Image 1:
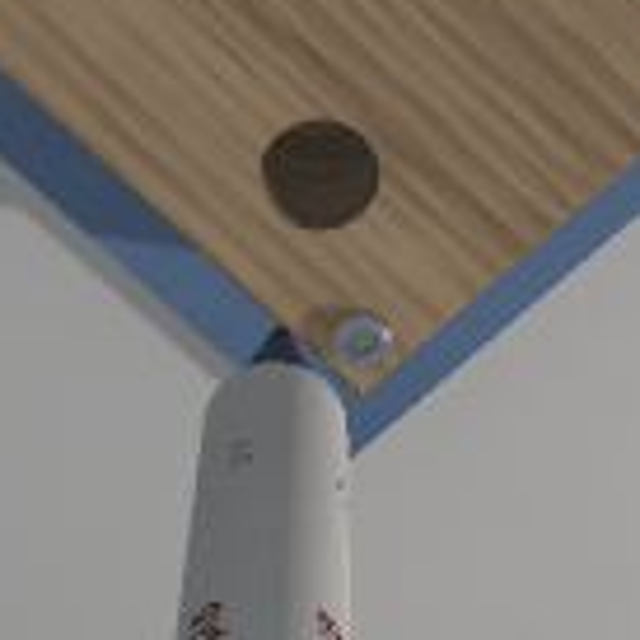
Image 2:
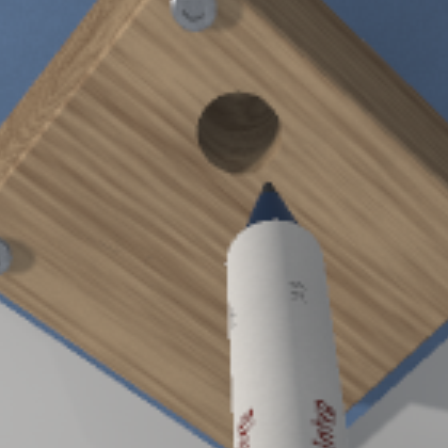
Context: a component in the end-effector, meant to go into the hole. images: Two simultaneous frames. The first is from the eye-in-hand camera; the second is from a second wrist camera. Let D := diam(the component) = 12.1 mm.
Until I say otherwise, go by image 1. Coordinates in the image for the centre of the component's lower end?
(280, 331)
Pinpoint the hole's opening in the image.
(319, 175)
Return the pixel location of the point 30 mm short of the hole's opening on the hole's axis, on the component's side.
(325, 302)
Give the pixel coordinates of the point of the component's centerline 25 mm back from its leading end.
(273, 460)
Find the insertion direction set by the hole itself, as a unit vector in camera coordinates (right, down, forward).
[-0.02, -0.37, 0.93]
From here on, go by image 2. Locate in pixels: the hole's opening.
(239, 134)
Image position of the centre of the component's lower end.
(268, 185)
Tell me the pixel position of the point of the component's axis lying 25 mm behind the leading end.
(277, 290)
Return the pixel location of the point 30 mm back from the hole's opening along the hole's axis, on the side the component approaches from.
(240, 231)
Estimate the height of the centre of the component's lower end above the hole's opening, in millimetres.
26.8
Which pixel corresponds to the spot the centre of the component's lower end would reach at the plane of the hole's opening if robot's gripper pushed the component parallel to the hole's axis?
(264, 102)
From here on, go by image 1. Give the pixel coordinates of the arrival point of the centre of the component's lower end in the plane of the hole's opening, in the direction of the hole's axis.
(280, 215)
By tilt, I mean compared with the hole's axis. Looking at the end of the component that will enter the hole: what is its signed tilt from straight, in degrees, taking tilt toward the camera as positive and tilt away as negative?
-3°
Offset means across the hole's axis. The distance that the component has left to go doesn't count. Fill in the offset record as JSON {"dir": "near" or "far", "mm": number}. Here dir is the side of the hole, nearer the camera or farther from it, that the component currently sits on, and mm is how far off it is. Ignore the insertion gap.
{"dir": "far", "mm": 4.5}
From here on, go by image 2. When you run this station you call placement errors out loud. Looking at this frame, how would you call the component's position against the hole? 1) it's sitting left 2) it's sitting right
2
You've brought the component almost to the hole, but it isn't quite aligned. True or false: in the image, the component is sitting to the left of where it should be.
False
